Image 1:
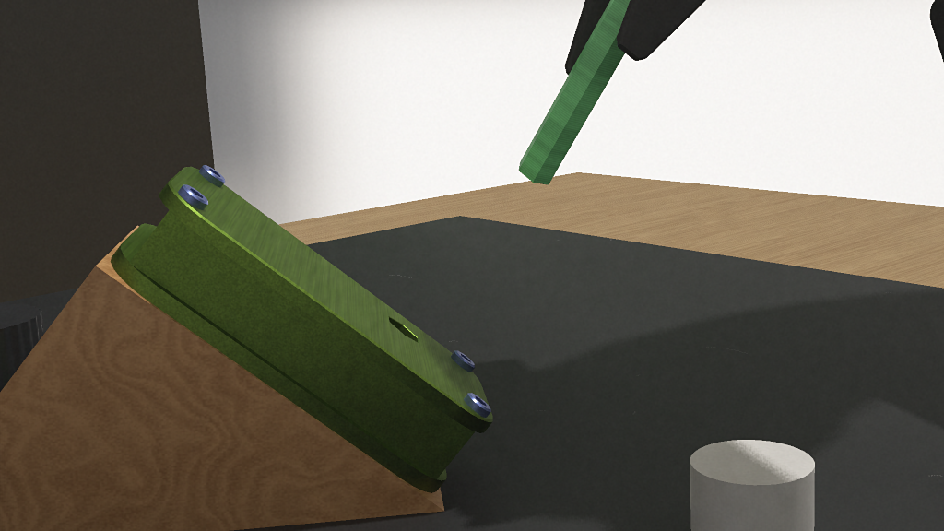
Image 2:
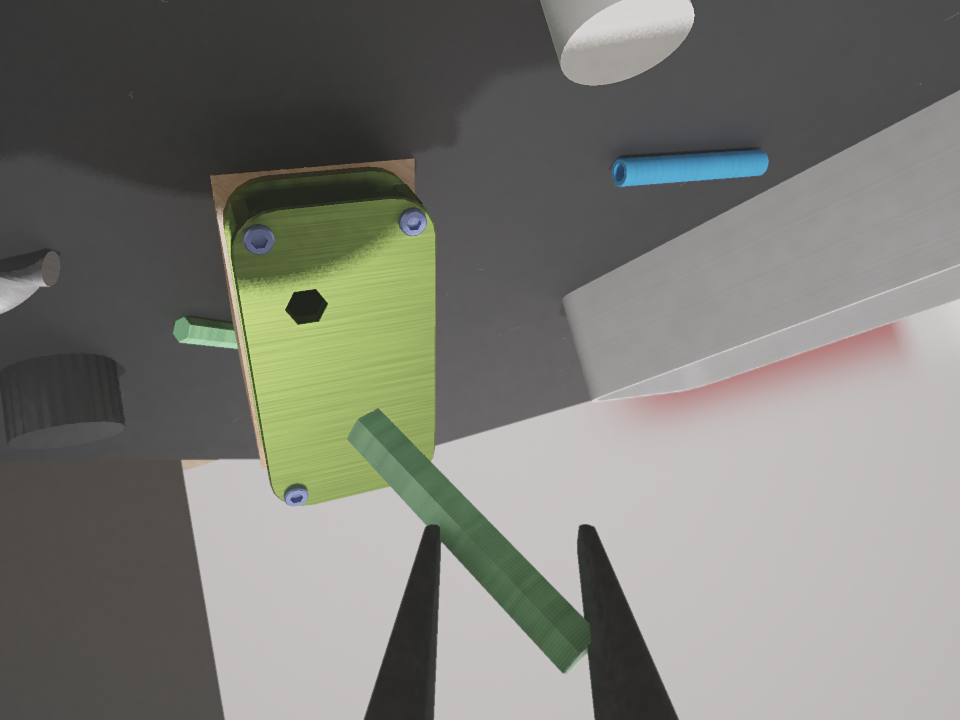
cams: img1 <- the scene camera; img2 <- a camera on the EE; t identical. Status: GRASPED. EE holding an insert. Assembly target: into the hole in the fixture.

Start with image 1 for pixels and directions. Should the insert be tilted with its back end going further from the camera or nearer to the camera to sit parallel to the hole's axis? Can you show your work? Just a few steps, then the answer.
If it were straight, the insert would be seen about 90° from end-on
It's seen about 65° from end-on
Its back end leans 90 - 65 = 25° nearer to the camera, so its tip points further from the camera
Answer: further

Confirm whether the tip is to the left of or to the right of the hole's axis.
right

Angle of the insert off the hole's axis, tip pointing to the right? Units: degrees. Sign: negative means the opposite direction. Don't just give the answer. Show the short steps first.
Tip at (533, 174)
30 mm back along its center line: (603, 52)
If it were straight, that would be at (624, 59)
The difference has a component of 20.7 px to the left
At about 4.98 px/mm, that's 20.7 / 4.98 = 4.2 mm
Its back end leans asin(4.2 / 30) = 8° that way, so its tip points to the right
Answer: 8

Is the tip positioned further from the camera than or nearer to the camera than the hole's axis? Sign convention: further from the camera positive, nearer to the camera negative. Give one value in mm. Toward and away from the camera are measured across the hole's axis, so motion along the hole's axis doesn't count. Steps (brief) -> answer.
Image 1: tip at (533, 174), hole at (403, 329)
Image 2: tip at (366, 426), hole at (306, 307)
Let g be the gap along the axis, d the offset away from image 1's camera, and s the offset to the right in image 1
s ≈ 1.1 mm
In image 1 it looks 42.1 mm out along the axis: 0.98 g + 0.17 d = 42.1
In image 2 it looks 2.1 mm across the axis (right is positive): -0.92 d + 0.4 s = 2.1
Solving: g = 43.3 mm, d = -1.8 mm
Answer: -1.8
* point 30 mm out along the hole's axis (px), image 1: (490, 219)
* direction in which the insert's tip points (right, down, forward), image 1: [-0.43, 0.75, 0.50]
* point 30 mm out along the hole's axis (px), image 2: (337, 387)
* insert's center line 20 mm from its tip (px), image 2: (446, 510)
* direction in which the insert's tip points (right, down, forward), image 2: [-0.67, -0.60, 0.44]
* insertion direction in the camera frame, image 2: [-0.36, -0.54, 0.76]
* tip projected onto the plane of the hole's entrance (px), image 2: (316, 302)
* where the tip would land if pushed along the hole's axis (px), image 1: (406, 334)

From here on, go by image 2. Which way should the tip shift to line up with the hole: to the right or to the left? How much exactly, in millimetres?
2.2 mm left

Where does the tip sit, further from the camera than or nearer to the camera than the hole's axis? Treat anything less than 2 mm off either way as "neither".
neither
